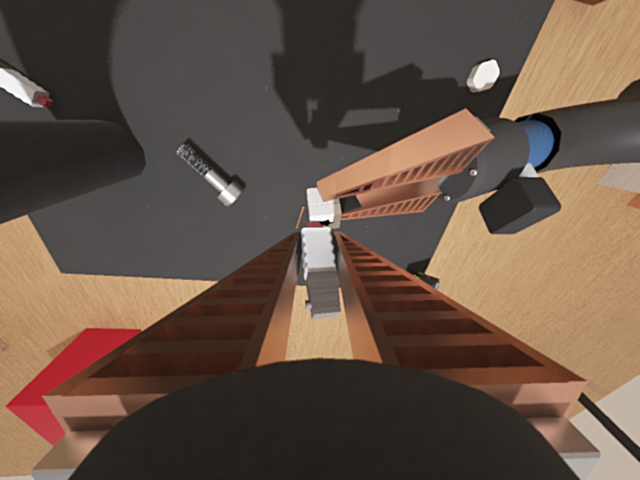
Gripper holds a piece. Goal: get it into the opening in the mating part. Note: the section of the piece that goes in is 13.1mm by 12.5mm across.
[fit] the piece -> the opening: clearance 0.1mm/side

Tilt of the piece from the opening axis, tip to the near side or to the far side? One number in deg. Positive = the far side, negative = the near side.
7

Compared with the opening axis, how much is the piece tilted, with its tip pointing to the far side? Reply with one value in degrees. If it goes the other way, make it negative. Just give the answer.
7

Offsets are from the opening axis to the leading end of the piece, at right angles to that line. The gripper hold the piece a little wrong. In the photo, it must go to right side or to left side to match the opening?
Right side

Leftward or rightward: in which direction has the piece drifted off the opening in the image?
Leftward

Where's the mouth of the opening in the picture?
(325, 223)

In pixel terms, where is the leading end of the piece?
(314, 225)

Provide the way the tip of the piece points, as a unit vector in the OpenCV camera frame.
[-0.12, -0.85, 0.51]

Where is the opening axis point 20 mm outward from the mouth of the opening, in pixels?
(329, 247)

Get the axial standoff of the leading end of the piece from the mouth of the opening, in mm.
0.9

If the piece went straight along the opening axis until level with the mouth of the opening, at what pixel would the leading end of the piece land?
(314, 224)
